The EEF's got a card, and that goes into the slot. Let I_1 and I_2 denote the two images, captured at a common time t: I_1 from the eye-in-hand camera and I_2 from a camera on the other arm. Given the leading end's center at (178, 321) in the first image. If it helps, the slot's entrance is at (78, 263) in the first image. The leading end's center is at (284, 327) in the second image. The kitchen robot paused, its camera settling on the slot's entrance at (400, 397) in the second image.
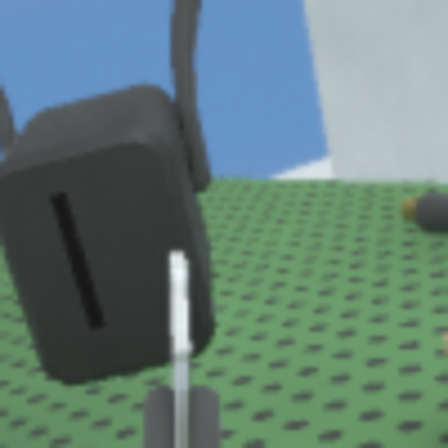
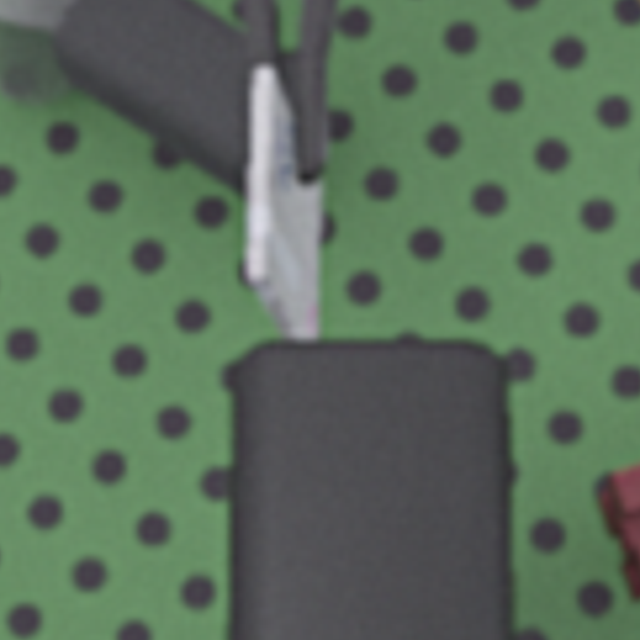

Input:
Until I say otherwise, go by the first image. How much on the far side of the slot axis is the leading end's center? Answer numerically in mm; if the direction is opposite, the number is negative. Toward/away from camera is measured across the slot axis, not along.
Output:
2

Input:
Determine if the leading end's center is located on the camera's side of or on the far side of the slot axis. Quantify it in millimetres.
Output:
2 mm to the far side

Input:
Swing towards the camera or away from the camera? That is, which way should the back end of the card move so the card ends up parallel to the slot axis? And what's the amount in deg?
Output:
7° towards

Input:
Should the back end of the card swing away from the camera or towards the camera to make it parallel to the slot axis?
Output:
Towards

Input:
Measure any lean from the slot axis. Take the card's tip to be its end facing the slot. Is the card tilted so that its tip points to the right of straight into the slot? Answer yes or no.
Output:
no

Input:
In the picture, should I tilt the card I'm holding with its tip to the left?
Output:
No

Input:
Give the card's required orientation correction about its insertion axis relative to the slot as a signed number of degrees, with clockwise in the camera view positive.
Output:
-14°
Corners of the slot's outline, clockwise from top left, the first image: (49, 195), (66, 191), (106, 326), (90, 330)
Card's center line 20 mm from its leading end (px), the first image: (180, 383)
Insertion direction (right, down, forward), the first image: [0.01, -0.43, 0.90]
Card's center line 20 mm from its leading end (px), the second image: (287, 201)
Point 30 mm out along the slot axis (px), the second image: (399, 177)
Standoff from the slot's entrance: 14 mm
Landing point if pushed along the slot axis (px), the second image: (283, 424)
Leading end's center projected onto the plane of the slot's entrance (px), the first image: (179, 293)
